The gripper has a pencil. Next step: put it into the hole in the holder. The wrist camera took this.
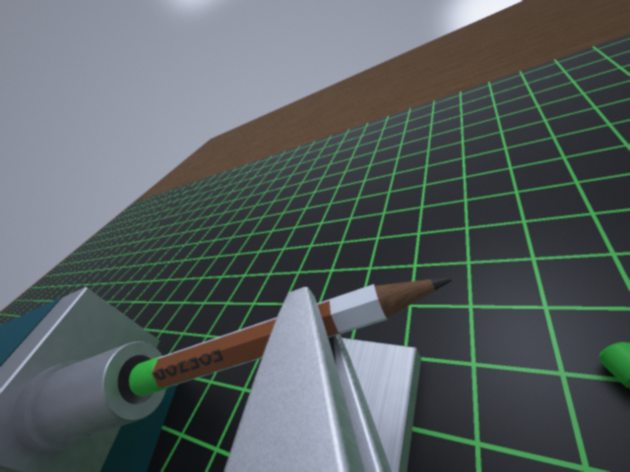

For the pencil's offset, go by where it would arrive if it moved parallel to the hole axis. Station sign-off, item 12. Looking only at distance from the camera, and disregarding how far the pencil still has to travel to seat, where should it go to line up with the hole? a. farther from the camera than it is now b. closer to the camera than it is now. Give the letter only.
a
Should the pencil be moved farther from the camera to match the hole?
Yes
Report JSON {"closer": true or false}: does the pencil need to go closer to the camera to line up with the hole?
{"closer": false}
